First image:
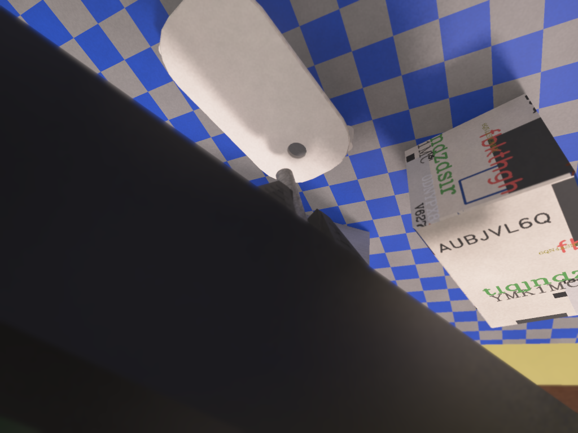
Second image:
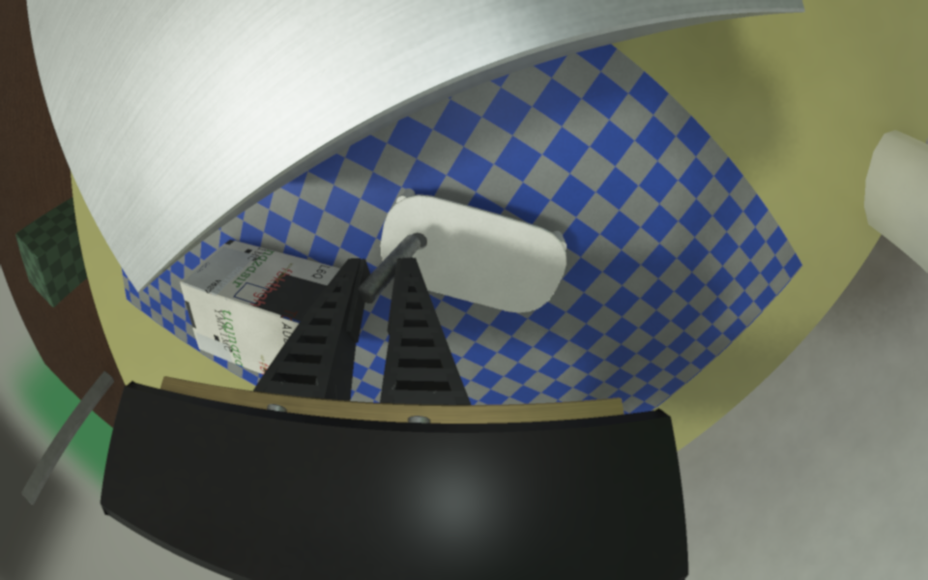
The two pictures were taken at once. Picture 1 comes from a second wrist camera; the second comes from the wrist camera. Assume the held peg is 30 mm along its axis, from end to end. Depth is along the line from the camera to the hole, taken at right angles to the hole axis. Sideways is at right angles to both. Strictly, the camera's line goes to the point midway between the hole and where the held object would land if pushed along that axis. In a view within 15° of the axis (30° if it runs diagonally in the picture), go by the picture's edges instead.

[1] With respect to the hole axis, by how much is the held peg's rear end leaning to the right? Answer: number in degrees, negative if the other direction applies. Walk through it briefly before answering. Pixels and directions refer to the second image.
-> Tip at (412, 242)
20 mm back along its center line: (382, 276)
If it were straight, that would be at (399, 270)
The difference has a component of 14.2 px to the left
At about 3.16 px/mm, that's 14.2 / 3.16 = 4.5 mm
Its rear end leans asin(4.5 / 20) = 13° that way, so its tip points to the right
Final answer: -13
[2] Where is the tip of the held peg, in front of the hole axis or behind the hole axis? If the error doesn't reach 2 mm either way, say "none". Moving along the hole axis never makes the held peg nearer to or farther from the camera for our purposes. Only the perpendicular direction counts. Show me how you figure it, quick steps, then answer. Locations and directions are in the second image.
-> The second image: tip at (412, 242), hole at (418, 241)
The first image: tip at (284, 174), hole at (296, 151)
Let g be the gap along the axis, d the offset away from the second image's camera, and s the offset to the right in the second image
s ≈ -1.6 mm
In the second image it looks 1.0 mm out along the axis: 0.47 g + 0.88 d + 0.01 s = 1.0
In the first image it looks 9.6 mm out along the axis: 0.6 g - 0.51 d - 0.62 s = 9.6
Solving: g = 10.5 mm, d = -4.5 mm
Final answer: In front
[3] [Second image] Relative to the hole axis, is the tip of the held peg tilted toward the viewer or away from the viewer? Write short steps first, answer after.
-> Tip at (412, 242)
20 mm back along its center line: (382, 276)
If it were straight, that would be at (399, 270)
The difference has a component of 15.4 px away from the viewer
At about 2.62 px/mm, that's 15.4 / 2.62 = 5.9 mm
Its rear end leans asin(5.9 / 20) = 17° that way, so its tip points toward the viewer
Final answer: Toward
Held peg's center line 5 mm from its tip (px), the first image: (286, 184)
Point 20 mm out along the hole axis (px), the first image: (288, 185)
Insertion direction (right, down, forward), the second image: [0.08, -0.55, 0.83]
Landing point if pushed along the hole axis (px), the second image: (418, 230)
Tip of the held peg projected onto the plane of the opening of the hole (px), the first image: (288, 157)
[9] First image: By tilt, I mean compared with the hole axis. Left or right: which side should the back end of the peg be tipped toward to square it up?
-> Left
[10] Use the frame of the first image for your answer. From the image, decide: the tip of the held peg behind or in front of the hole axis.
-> Behind
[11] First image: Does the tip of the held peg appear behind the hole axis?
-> Yes
